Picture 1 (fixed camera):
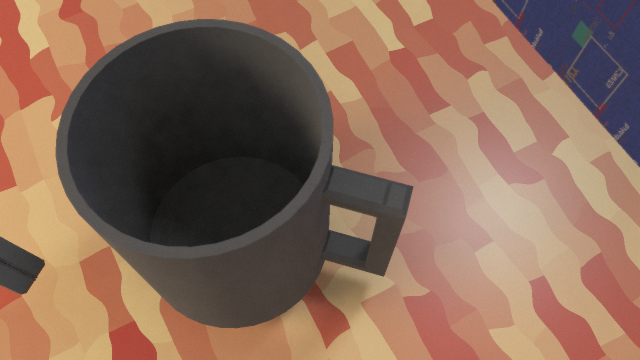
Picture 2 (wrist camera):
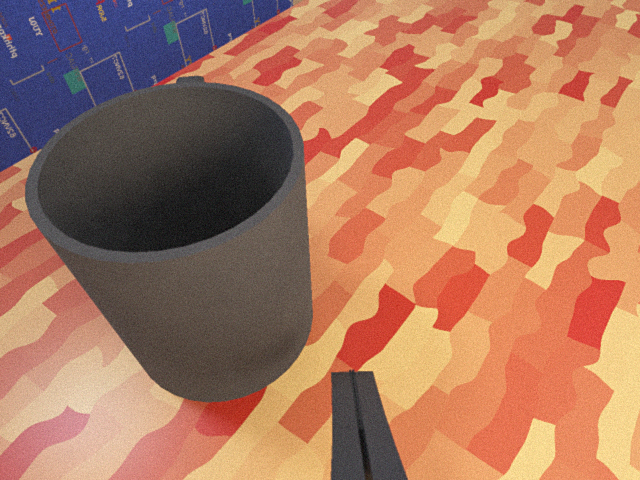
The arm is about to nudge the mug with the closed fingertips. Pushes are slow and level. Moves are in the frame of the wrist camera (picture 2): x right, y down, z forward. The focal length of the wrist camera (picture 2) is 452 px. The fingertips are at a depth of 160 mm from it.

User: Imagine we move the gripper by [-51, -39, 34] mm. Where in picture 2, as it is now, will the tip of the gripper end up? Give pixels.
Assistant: [226, 273]

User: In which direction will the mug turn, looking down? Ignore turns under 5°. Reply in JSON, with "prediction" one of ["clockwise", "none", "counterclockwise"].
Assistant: {"prediction": "none"}

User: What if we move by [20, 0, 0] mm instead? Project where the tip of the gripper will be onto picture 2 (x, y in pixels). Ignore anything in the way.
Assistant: [407, 392]

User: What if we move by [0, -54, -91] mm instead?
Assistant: [394, 237]

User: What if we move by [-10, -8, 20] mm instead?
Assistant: [323, 355]

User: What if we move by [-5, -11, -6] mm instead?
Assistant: [337, 366]
